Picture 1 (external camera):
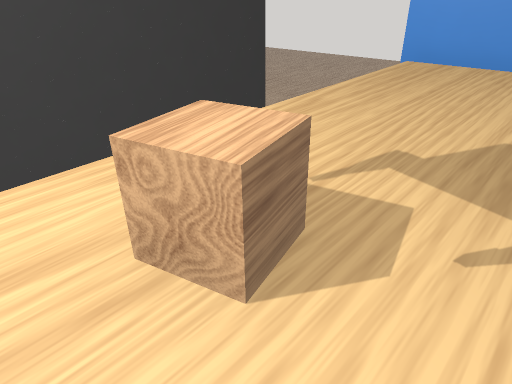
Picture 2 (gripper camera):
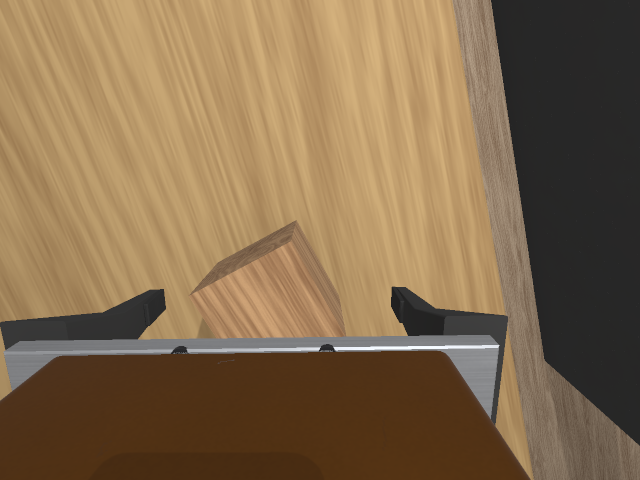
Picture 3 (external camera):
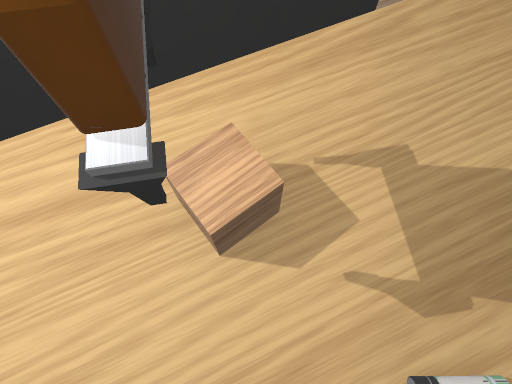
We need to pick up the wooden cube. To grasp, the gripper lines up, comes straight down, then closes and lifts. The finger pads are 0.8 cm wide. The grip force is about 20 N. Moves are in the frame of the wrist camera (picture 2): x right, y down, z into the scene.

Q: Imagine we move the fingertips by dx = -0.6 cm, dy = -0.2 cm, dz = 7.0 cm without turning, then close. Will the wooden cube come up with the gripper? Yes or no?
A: No
